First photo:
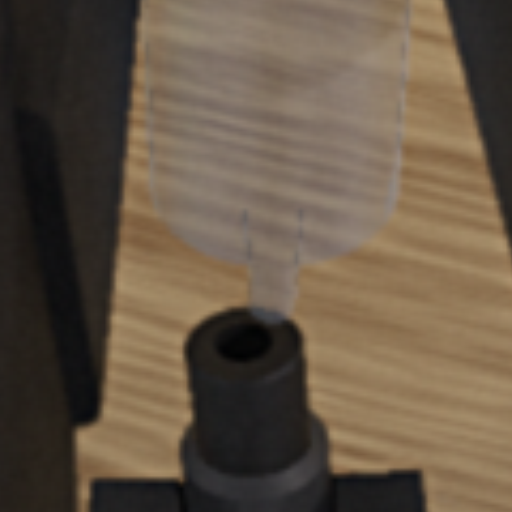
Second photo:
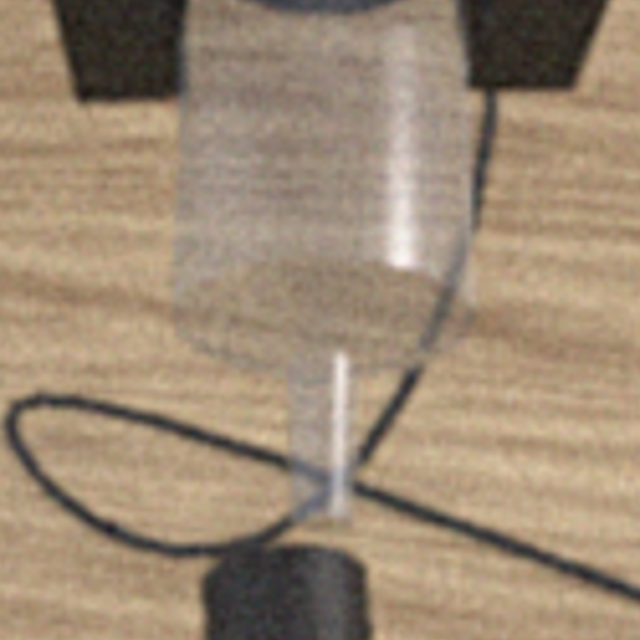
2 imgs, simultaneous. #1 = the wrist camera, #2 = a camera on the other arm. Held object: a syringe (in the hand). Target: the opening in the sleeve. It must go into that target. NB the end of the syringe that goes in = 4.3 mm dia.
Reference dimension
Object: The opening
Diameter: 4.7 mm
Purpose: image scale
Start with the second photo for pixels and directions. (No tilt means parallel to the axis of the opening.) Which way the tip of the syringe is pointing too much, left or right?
It points too much to the left.
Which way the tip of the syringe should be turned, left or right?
It should be turned to the right.
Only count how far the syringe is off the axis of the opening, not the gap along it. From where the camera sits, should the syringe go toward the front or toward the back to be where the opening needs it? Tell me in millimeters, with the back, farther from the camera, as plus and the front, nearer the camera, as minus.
-0.8 mm
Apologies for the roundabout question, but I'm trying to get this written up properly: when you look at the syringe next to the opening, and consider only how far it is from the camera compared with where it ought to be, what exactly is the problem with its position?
It's too far from the camera
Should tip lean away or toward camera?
toward
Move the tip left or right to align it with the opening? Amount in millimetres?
2.4 mm left
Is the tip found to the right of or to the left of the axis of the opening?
Right
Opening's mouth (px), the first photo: [243, 342]
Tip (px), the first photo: [272, 306]
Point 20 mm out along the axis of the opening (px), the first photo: [223, 136]
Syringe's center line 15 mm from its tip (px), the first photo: [274, 159]
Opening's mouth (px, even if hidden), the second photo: [283, 570]
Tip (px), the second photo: [322, 523]
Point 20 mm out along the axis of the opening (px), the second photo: [262, 263]
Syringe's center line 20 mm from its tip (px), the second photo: [323, 215]
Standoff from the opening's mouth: 3.0 mm
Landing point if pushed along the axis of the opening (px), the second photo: [326, 572]
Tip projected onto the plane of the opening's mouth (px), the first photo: [274, 334]
